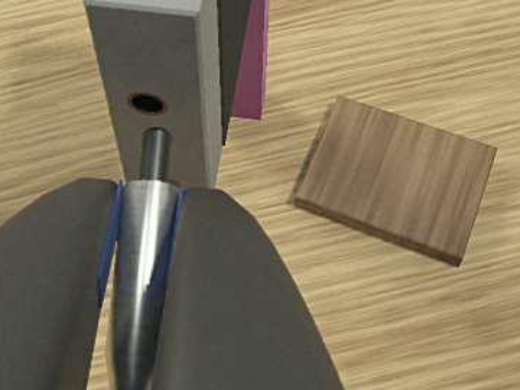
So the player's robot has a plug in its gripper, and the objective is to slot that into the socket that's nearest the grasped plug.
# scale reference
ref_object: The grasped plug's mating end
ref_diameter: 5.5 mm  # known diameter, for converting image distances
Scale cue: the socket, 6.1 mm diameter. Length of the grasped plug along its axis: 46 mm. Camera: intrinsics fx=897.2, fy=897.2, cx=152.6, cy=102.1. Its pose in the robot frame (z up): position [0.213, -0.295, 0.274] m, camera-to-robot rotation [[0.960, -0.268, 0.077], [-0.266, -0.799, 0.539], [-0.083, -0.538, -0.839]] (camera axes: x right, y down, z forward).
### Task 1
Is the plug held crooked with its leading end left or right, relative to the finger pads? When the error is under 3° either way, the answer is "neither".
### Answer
neither
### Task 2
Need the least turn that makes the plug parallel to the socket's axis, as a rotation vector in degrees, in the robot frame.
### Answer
[-8, 4, -5]
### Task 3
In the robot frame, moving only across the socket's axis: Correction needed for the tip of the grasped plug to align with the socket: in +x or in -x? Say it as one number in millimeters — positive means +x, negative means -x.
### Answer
-2.5
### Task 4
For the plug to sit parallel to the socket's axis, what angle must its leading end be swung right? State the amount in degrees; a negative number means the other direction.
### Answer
7
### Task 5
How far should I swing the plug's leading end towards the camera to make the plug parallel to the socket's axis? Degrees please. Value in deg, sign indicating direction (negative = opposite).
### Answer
-8
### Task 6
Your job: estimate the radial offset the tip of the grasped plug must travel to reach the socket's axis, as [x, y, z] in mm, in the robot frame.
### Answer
[-2.5, 1.3, 0.8]
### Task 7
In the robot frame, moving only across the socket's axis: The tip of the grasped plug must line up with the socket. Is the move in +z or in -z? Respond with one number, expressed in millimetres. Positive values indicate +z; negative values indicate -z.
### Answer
0.8
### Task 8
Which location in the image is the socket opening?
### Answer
(147, 103)
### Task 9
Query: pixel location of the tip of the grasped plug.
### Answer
(157, 131)
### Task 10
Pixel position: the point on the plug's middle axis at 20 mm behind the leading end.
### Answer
(146, 239)
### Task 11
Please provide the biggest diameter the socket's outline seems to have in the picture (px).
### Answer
33
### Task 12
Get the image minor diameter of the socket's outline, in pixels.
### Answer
17
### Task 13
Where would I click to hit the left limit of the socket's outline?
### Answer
(131, 100)
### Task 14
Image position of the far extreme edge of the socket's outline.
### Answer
(145, 112)
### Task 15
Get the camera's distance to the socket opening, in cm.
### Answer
16.5 cm
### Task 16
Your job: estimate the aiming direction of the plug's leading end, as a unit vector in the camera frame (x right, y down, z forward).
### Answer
[0.09, -0.92, 0.38]
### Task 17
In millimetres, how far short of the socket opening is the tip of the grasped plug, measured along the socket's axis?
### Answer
5.0 mm
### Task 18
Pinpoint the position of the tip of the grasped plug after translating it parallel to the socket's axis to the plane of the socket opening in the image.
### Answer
(162, 108)
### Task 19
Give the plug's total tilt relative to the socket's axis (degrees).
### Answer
11
